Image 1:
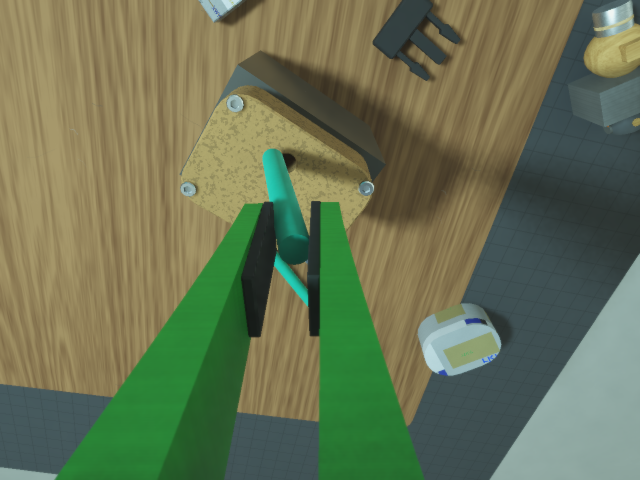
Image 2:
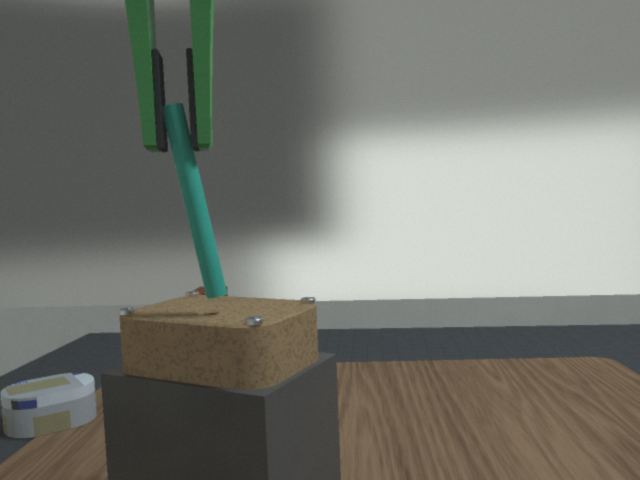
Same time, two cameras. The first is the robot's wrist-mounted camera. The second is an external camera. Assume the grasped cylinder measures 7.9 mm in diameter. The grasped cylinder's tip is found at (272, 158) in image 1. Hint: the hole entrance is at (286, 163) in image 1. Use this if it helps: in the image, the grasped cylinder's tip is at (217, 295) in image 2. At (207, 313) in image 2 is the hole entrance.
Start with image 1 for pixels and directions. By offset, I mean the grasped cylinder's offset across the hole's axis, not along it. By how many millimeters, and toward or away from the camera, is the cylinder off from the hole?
3 mm toward the camera.
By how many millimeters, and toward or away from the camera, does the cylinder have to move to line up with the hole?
3 mm away from the camera.
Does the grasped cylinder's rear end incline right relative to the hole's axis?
yes
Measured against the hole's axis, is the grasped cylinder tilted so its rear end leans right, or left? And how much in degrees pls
right, 9 degrees
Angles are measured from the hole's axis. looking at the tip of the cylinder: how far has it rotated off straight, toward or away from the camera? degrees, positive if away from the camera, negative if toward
+4°
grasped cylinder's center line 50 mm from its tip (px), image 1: (285, 210)
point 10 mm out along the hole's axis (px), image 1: (284, 172)
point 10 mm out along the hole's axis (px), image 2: (205, 287)
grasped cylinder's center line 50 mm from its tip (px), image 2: (186, 166)
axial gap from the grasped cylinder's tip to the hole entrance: 7 mm
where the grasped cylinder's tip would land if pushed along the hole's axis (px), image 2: (218, 315)
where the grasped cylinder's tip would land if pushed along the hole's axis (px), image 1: (274, 152)
